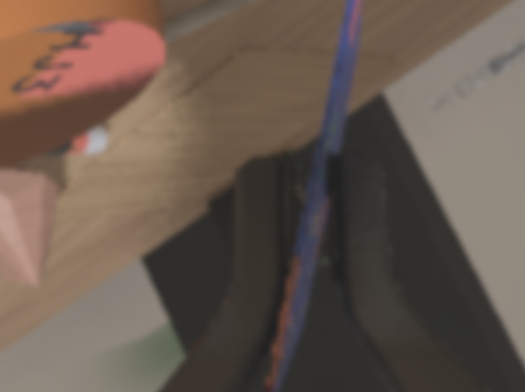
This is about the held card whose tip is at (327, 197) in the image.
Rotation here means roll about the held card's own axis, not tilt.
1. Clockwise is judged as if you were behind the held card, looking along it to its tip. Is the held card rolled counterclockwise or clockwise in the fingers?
Clockwise
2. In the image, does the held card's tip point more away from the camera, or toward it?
Away
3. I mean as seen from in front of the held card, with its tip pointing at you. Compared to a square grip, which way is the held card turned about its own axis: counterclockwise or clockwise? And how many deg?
14° counterclockwise
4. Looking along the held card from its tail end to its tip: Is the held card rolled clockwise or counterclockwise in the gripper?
Clockwise
